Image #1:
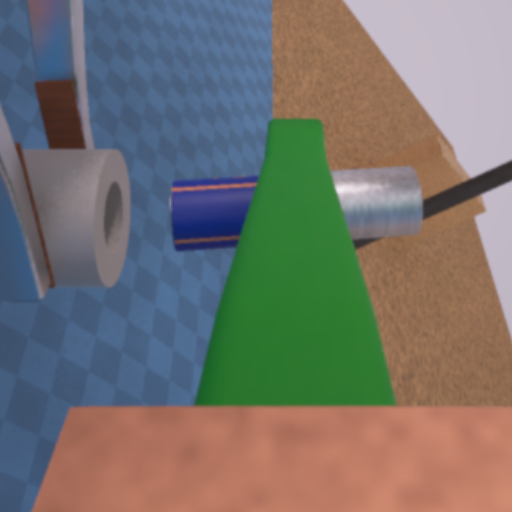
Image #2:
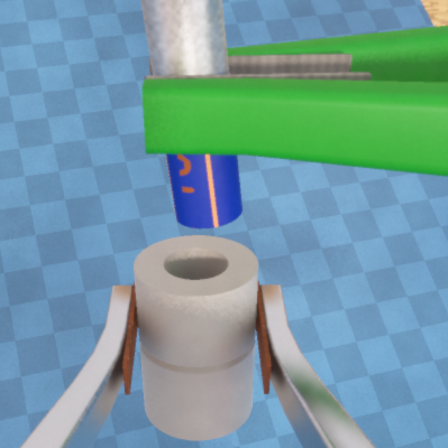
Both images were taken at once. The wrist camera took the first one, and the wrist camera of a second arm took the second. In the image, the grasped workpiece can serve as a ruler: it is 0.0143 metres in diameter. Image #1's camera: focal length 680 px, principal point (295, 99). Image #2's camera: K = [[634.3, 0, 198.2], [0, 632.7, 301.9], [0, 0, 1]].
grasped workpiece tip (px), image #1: (173, 216)
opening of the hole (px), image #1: (113, 217)
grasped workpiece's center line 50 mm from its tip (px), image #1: (413, 200)
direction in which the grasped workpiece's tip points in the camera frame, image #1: [-0.99, 0.05, -0.10]
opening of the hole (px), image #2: (195, 263)
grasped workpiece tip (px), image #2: (209, 214)
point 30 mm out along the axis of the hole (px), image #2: (193, 133)
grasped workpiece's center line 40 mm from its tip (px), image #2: (183, 12)
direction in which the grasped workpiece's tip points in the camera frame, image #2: [0.13, 0.83, 0.54]
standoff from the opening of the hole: 13.1 mm
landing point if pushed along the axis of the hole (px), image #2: (209, 268)
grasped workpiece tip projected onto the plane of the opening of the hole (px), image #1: (109, 216)
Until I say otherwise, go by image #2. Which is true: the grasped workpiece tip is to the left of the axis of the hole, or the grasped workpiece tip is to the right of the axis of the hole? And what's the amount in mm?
right, 3.1 mm
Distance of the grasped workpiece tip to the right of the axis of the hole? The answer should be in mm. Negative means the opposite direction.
3.1
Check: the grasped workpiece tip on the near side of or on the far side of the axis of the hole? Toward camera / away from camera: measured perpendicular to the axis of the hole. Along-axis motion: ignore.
near side
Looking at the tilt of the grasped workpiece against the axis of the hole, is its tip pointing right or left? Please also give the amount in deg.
right, 7°
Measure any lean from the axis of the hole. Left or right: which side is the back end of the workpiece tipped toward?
Left
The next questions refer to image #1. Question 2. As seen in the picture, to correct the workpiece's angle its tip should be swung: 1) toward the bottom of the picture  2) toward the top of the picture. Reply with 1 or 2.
2
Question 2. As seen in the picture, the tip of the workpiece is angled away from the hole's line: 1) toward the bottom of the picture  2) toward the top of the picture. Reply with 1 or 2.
1
